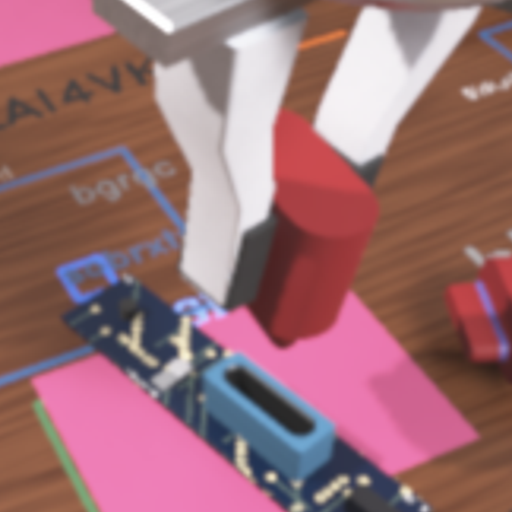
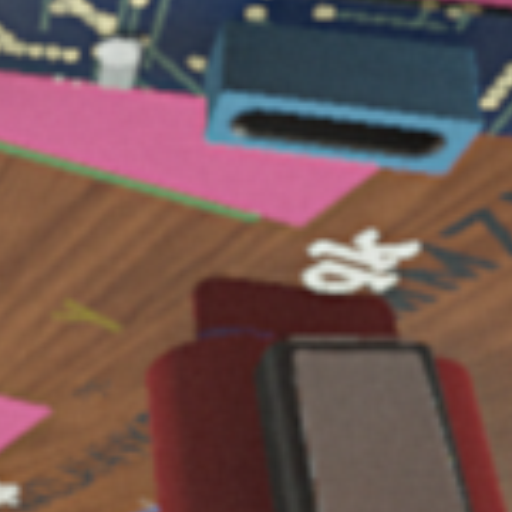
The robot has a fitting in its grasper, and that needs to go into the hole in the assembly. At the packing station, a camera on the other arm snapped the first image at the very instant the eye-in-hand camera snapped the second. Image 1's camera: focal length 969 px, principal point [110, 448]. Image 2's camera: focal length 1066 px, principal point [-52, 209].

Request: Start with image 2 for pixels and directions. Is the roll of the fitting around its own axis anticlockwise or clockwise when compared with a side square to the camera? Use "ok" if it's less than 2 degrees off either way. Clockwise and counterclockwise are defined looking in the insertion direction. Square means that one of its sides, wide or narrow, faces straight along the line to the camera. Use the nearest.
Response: clockwise
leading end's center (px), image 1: [258, 309]
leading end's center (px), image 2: [291, 295]
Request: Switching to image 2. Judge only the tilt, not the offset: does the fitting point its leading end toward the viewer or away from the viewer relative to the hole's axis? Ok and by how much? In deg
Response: 1.3 degrees away
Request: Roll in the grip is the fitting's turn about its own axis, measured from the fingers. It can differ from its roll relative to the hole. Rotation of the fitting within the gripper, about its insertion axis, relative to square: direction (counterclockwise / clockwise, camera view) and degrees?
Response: clockwise, 12.5°
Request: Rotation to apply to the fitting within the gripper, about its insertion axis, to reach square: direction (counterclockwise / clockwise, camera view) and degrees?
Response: counterclockwise, 12.5°
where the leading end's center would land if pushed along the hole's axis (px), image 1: [251, 383]
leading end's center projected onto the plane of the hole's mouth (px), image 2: [290, 125]
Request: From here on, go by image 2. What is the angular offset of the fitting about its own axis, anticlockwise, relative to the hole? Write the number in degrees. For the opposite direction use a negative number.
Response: -12.5
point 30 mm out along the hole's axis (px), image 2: [343, 358]
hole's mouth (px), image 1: [268, 399]
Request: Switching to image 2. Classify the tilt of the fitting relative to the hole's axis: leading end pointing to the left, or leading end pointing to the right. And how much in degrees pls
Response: 8.4 degrees left
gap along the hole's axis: 23.4 mm
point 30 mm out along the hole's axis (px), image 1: [278, 301]
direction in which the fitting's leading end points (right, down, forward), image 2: [0.01, -0.84, 0.54]
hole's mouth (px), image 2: [336, 134]
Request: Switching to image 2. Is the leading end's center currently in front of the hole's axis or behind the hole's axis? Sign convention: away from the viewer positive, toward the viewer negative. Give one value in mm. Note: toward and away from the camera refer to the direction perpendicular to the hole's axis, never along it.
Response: -2.3
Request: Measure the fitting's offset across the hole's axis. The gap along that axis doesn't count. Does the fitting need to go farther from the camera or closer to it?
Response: Farther from the camera, by 2.3 mm.
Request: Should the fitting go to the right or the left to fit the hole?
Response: It should go to the right.
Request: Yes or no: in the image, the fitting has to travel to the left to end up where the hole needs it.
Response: No
